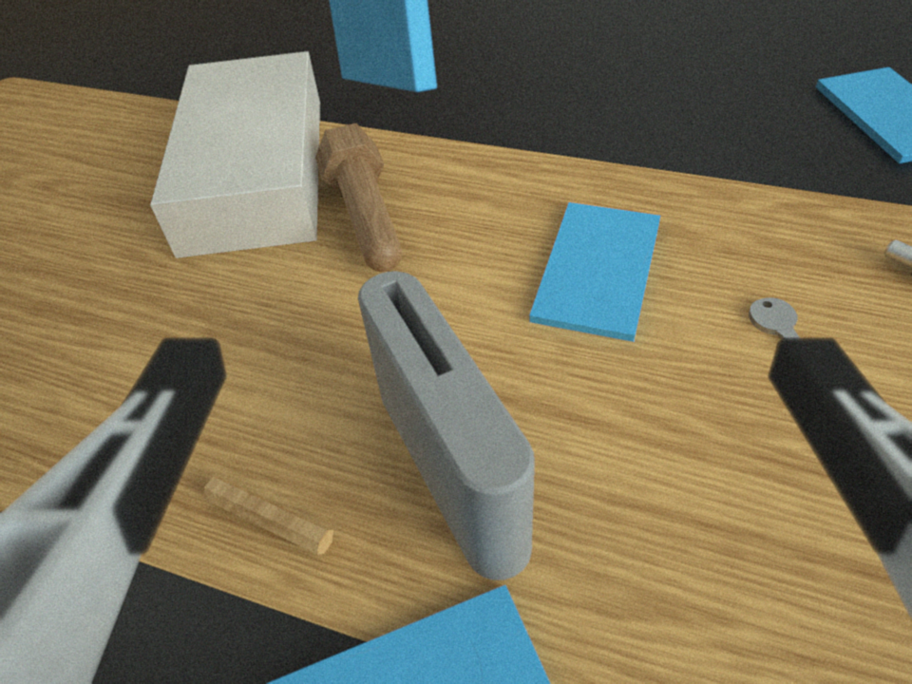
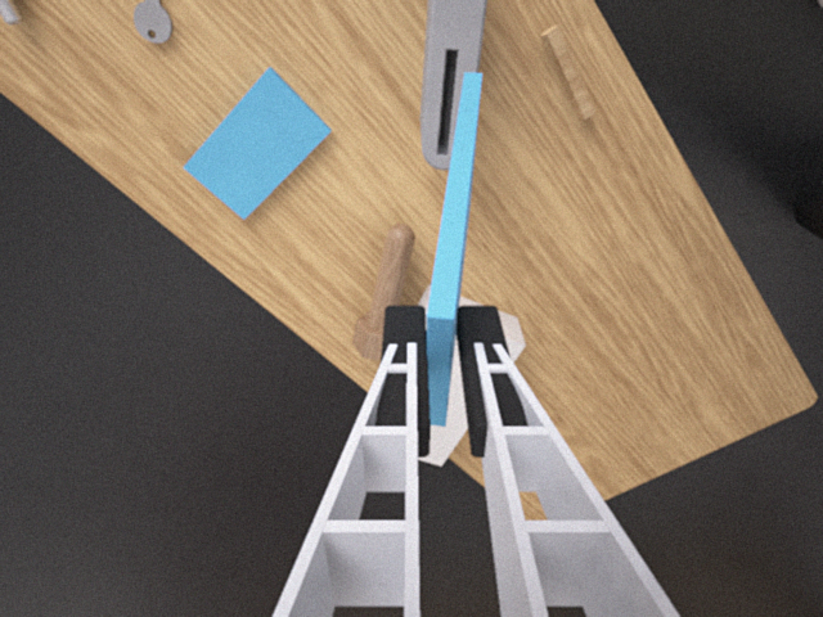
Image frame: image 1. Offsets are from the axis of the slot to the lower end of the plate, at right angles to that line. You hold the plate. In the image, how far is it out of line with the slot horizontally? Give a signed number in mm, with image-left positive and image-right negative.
-1.7 mm
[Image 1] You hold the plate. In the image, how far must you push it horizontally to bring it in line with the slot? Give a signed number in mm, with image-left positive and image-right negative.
+1.7 mm
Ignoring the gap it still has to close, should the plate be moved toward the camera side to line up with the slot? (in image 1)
No
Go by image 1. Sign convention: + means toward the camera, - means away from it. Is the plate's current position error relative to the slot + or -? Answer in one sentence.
The error is +.
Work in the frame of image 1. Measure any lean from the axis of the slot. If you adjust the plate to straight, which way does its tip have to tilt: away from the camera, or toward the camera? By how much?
Away from the camera, 22 degrees
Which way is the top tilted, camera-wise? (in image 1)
Away from the camera.
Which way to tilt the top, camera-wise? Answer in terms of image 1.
Toward the camera.
